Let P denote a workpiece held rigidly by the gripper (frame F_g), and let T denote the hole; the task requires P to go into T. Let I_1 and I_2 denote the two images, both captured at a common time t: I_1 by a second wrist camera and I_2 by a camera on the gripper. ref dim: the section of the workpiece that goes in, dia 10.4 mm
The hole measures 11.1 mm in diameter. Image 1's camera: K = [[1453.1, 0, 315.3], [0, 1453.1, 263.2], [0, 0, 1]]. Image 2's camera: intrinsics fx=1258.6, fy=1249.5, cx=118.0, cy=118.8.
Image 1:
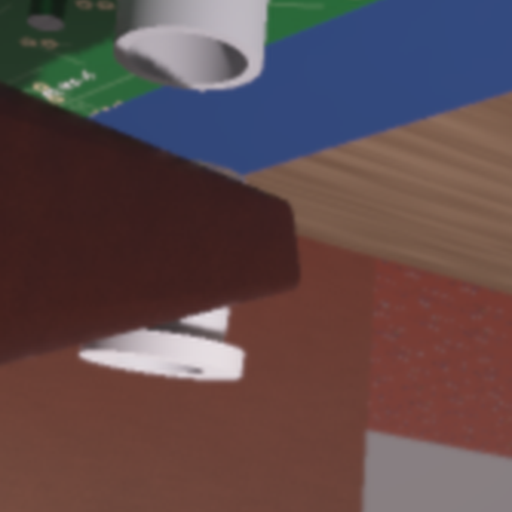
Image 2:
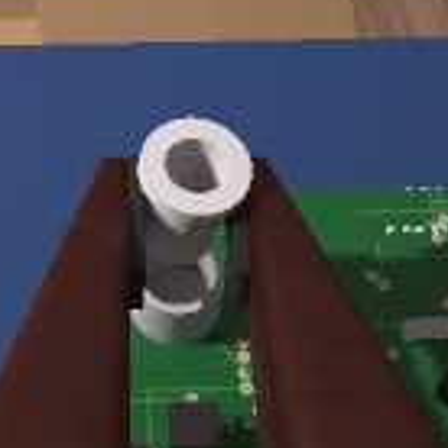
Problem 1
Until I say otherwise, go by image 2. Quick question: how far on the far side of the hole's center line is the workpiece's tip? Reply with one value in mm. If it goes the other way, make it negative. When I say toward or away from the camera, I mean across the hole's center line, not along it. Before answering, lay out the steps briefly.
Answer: Image 2: leading end at [175, 230], hole at [177, 269]
Image 1: leading end at [188, 173], hole at [187, 59]
Let g be the gap along the axis, d the offset away from image 2's camera, and s the offset to the right in image 2
s ≈ -0.8 mm
In image 2 it looks 5.2 mm out along the axis: 0.42 g + 0.91 d = 5.2
In image 1 it looks 10.0 mm out along the axis: 0.91 g + 0.29 d + 0.29 s = 10.0
Solving: g = 11.0 mm, d = 0.6 mm
Answer: 0.6
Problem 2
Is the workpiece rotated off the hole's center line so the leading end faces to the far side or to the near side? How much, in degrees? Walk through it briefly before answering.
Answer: If it were straight, the workpiece would be seen about 27° from end-on
It's seen about 30° from end-on
Its tail end leans 30 - 27 = 3° to the far side, so its leading end points to the near side
Answer: 3° to the near side
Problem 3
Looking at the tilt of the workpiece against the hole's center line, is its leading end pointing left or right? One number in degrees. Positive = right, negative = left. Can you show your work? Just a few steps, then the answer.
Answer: Leading end at [175, 230]
10 mm back along its center line: [187, 194]
If it were straight, that would be at [178, 195]
The difference has a component of 8.4 px right
At about 7.79 px/mm, that's 8.4 / 7.79 = 1.1 mm
Its tail end leans asin(1.1 / 10) = 6° that way, so its leading end points left
Answer: -6
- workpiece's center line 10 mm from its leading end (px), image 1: [171, 283]
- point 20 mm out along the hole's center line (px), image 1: [167, 269]
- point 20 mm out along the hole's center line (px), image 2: [184, 204]
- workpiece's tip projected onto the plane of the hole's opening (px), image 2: [172, 265]
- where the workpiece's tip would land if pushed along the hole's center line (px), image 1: [198, 59]
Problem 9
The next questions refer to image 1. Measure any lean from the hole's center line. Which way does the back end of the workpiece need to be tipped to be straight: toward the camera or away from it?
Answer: The back end needs to be tipped toward the camera.
